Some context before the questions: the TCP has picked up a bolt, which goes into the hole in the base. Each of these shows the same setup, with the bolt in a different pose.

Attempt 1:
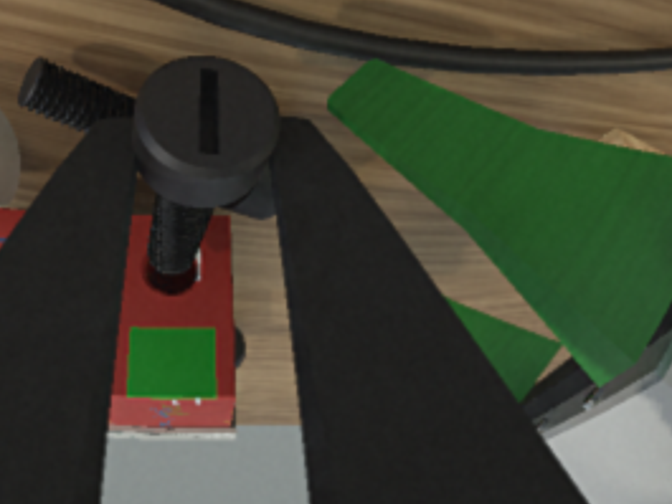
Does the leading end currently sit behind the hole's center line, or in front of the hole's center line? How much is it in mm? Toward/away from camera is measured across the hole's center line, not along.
behind, 2.1 mm
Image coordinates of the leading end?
(171, 252)

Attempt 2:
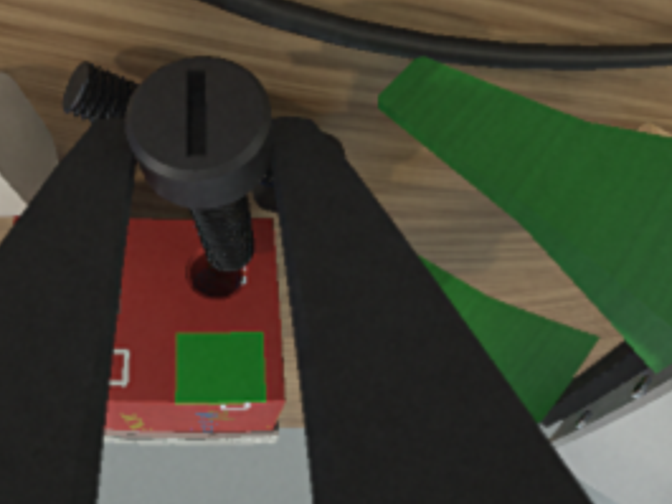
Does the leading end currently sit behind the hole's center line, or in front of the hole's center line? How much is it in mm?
behind, 4.4 mm
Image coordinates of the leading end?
(230, 249)

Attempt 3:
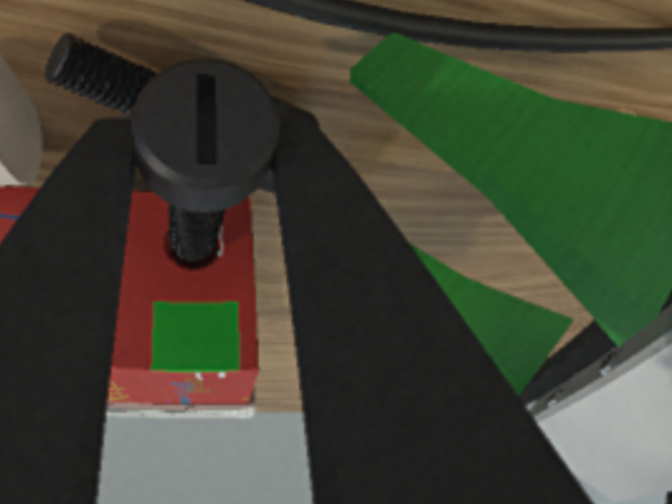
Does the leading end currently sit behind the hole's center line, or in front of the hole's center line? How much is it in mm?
0.0 mm
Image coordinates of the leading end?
(193, 237)

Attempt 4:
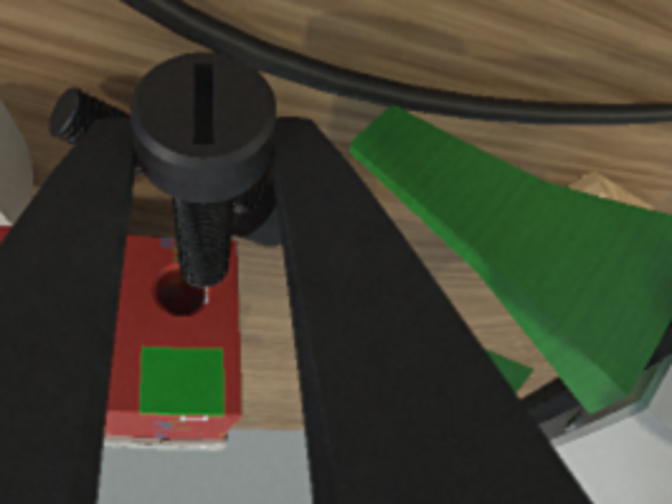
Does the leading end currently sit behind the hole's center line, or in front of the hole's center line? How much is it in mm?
behind, 1.7 mm
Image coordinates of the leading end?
(204, 266)

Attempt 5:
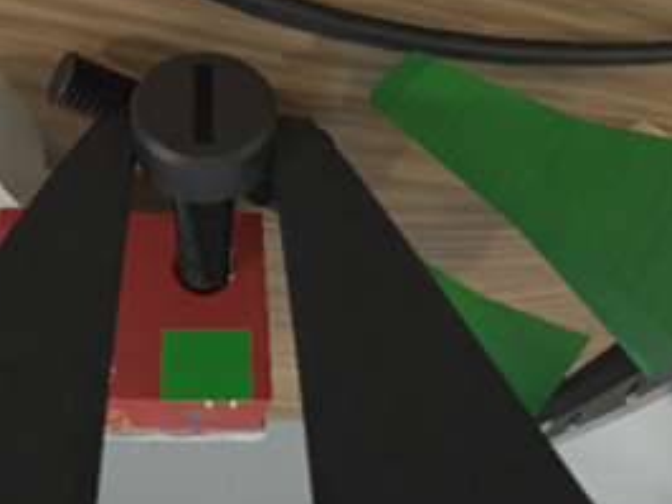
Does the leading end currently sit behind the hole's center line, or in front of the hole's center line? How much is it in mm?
0.0 mm
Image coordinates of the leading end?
(204, 266)

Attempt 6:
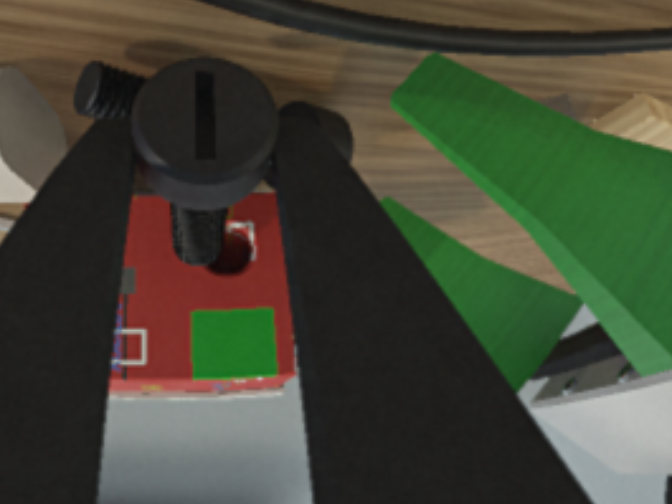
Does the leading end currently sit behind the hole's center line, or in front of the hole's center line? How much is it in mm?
in front, 0.6 mm
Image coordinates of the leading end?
(197, 244)

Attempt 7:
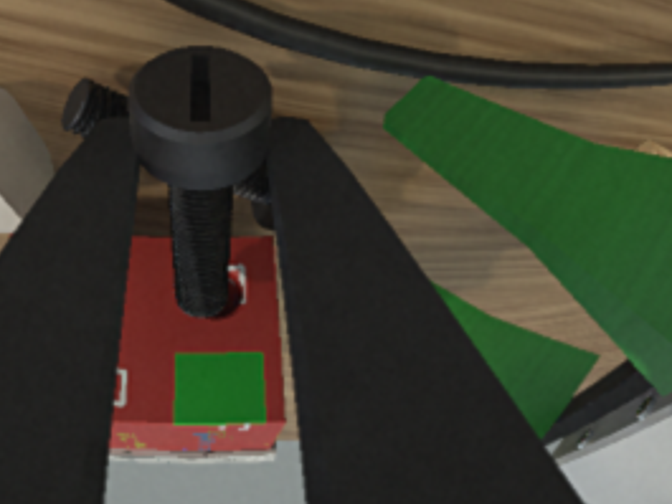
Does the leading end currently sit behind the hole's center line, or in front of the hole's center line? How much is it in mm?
in front, 3.8 mm
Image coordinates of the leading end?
(201, 297)

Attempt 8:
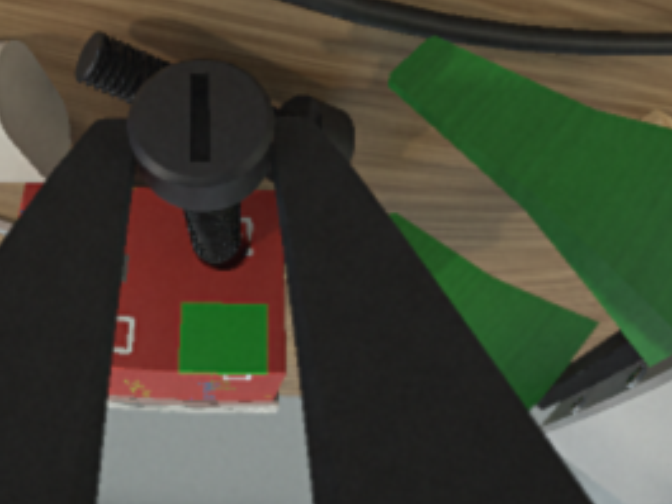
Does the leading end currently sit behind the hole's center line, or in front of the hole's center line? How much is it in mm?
0.0 mm
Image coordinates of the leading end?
(216, 240)
